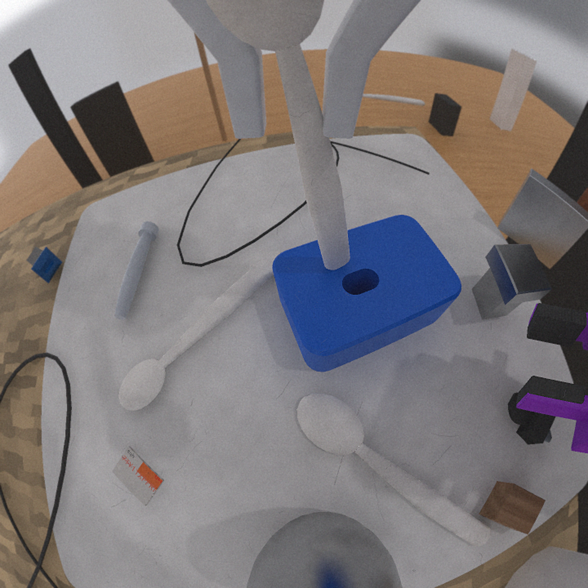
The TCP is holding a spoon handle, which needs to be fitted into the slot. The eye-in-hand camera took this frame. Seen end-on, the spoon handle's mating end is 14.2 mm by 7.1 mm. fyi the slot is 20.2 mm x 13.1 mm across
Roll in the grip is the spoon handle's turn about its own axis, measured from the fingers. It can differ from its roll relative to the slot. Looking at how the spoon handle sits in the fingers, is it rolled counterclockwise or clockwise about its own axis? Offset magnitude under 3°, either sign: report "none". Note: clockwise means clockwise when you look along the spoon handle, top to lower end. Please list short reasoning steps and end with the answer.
Across its lower end, its midline runs from x=330, y=268 to x=345, y=261
Square in the fingers, that would run from x=329, y=265 to x=345, y=263
So it's rolled about 22° counterclockwise
Answer: counterclockwise
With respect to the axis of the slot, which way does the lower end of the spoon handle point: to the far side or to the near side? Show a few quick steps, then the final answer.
Lower end at x=337, y=264
50 mm back along its center line: x=325, y=199
If it were straight, that would be at x=344, y=191
The difference has a component of 8.6 px to the near side
At about 1.71 px/mm, that's 8.6 / 1.71 = 5.0 mm
Its top leans asin(5.0 / 50) = 6° that way, so its lower end points to the far side
Answer: far side
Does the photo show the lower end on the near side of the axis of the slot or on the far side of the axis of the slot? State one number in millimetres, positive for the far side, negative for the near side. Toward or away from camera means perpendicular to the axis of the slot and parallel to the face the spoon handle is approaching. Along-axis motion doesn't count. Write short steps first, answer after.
Lower end at x=337, y=264, slot at x=360, y=281
Gap along the axis ≈ 0.9 mm
Pushed straight in, it lands at x=337, y=265
Its miss has a component of 11.3 px to the far side
Scale that way ≈ 1.6 px/mm
Offset = 11.3 / 1.6 = 7.1 mm
Answer: 7.1
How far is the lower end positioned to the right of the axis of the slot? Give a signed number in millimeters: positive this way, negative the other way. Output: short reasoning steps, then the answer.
Lower end at x=337, y=264, slot at x=360, y=281
Gap along the axis ≈ 0.9 mm
Pushed straight in, it lands at x=337, y=265
Its miss has a component of 25.5 px left
Scale that way ≈ 1.91 px/mm
Offset = 25.5 / 1.91 = 13.4 mm
Answer: -13.4
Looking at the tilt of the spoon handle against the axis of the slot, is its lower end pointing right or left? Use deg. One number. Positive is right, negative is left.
8
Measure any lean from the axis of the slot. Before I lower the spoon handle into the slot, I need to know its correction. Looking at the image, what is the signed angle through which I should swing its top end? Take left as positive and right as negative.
-8°
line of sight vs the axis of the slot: 32°
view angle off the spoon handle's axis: 31°
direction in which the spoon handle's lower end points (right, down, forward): [0.23, 0.41, 0.88]
